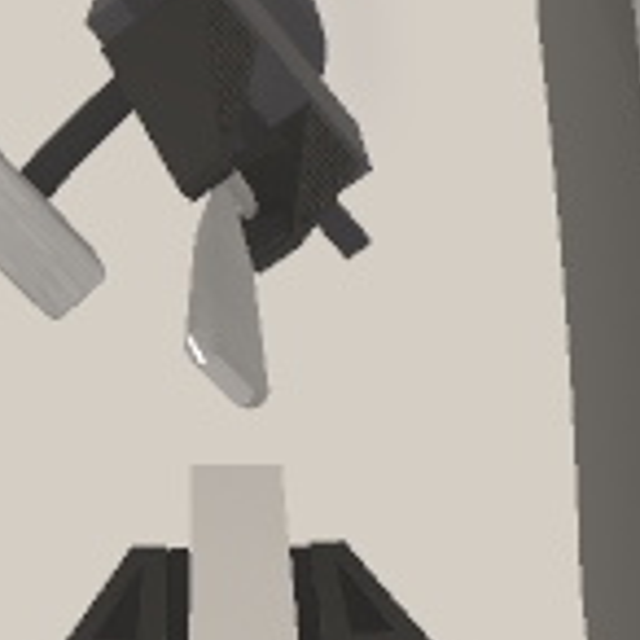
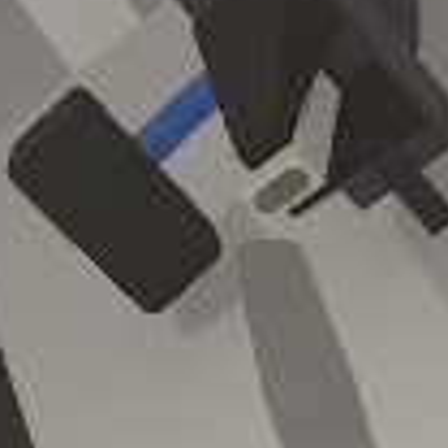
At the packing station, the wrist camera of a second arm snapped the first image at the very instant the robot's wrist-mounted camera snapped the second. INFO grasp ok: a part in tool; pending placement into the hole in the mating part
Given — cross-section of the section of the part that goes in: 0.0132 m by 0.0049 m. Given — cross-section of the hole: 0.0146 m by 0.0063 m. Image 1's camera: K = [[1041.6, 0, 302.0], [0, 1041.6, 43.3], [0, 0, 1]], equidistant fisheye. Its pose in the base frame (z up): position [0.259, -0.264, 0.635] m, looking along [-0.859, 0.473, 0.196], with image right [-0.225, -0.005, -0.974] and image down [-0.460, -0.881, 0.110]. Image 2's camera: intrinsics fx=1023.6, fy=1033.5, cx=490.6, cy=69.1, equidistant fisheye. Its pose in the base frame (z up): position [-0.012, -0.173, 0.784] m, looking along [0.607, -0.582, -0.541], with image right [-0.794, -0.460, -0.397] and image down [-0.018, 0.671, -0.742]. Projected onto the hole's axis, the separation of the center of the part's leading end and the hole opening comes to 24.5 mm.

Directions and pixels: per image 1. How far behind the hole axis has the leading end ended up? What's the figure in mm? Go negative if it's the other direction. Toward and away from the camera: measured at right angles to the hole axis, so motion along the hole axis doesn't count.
0
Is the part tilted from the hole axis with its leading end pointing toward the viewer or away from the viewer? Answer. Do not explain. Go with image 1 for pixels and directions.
Toward
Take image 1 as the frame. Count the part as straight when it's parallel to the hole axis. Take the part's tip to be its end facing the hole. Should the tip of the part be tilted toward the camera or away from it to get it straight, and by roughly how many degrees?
Away from the camera, 16.7°
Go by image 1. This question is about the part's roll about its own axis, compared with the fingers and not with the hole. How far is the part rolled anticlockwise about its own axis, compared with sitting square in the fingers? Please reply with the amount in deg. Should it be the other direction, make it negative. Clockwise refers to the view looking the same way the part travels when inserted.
-2.5
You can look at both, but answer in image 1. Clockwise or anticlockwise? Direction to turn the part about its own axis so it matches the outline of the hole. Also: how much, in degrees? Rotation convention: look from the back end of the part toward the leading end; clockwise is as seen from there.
41.7° anticlockwise
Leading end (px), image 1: (227,380)
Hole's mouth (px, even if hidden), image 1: (237,521)
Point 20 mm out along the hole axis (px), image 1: (232,401)
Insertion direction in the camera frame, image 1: [0.08, 0.34, -0.94]
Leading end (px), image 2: (266,246)
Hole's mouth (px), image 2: (281,191)
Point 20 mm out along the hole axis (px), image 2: (270,237)
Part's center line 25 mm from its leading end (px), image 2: (280,294)
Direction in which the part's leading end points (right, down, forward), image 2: [-0.30, -0.16, 0.94]
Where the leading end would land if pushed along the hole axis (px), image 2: (280,188)
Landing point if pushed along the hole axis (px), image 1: (231,523)
